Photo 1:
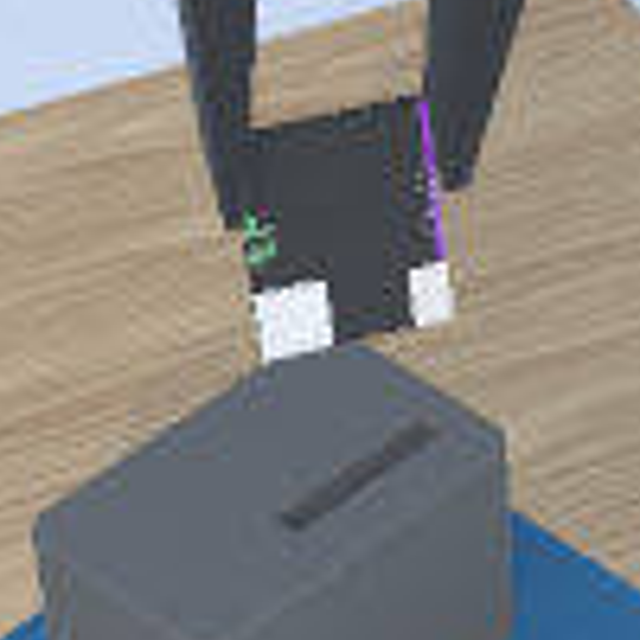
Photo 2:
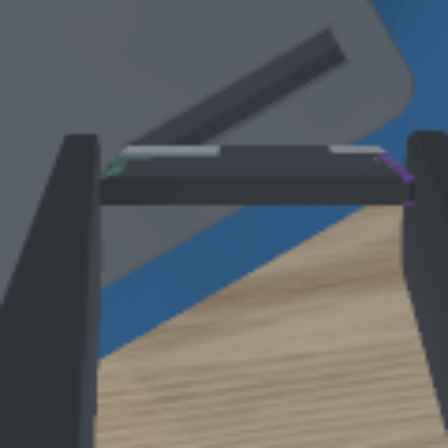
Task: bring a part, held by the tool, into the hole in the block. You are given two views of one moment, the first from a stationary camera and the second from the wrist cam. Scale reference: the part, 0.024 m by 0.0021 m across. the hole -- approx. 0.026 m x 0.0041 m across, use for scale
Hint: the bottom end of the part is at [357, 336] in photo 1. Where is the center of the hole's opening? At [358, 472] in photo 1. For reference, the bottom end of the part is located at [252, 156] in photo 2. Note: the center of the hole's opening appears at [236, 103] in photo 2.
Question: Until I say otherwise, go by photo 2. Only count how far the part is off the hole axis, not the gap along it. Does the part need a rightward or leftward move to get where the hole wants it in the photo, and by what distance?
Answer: Leftward, 1 mm

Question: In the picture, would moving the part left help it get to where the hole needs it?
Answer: Yes

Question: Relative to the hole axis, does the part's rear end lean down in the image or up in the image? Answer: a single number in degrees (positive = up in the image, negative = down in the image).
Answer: 5.9

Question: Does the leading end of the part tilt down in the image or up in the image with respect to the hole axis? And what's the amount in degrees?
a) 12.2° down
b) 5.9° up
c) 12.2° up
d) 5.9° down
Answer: d

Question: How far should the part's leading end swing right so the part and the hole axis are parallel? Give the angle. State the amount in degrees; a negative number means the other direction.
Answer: -1.9

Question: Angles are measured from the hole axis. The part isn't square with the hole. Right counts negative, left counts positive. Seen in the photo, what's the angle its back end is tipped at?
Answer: 1.9°

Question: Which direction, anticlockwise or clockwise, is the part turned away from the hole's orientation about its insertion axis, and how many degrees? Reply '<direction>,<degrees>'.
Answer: clockwise,30.3

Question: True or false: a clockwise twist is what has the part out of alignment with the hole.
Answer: True

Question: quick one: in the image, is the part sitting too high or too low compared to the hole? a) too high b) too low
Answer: b
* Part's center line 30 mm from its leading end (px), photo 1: [328, 130]
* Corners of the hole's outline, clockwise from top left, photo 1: [273, 516], [420, 415], [442, 429], [295, 531]
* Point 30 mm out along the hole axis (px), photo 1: [345, 290]
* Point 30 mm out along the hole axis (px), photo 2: [247, 153]
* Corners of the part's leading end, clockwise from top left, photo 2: [127, 145], [378, 145], [378, 167], [127, 167]
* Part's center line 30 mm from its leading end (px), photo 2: [255, 189]
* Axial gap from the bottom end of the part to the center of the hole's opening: 24 mm
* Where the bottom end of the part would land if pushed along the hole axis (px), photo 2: [243, 117]
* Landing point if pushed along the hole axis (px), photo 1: [367, 478]

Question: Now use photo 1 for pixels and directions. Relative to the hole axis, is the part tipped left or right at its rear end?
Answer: Left

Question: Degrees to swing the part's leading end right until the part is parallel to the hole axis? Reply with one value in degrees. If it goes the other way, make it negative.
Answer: -3.0

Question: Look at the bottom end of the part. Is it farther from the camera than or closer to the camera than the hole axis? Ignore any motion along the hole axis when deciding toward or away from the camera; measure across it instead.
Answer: Closer
